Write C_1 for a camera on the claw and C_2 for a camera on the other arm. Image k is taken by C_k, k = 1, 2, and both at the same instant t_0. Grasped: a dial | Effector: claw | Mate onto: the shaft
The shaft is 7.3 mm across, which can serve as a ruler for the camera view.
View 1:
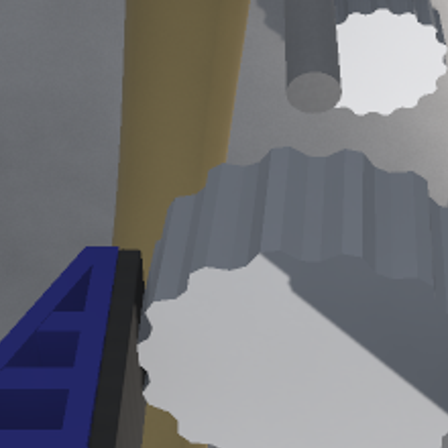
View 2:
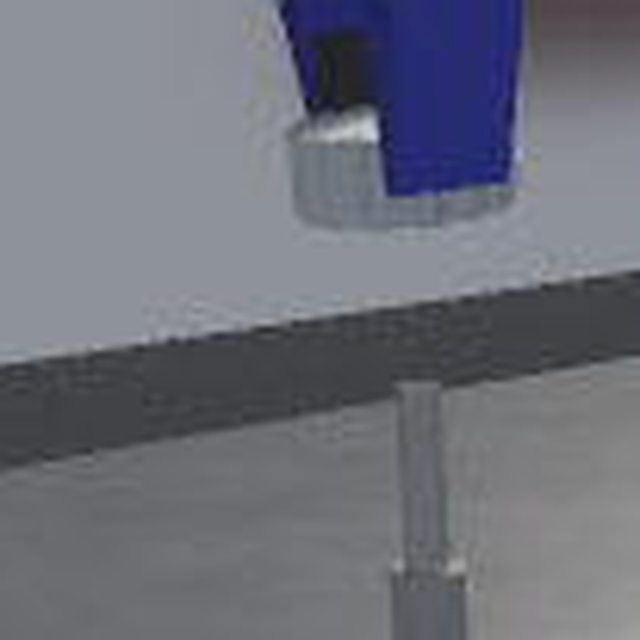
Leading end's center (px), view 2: [407, 207]
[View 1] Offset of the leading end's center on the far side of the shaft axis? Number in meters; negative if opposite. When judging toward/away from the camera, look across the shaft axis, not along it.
-0.0004
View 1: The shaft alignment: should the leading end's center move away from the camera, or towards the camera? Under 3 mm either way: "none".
none
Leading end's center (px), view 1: [315, 267]
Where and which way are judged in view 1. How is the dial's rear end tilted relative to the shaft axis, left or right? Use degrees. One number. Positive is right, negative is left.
-4
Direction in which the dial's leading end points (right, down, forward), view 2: [0.08, 0.97, 0.22]
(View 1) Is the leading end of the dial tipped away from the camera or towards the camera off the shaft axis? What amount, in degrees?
3° away
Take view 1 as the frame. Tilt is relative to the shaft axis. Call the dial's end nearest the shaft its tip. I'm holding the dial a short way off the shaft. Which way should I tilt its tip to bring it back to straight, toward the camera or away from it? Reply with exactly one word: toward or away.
toward
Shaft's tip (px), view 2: [418, 385]
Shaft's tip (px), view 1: [314, 93]
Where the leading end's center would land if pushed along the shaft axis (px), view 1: [307, 91]
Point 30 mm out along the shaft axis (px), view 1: [324, 278]
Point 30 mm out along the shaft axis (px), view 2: [407, 199]
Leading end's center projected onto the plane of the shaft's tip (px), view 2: [417, 387]
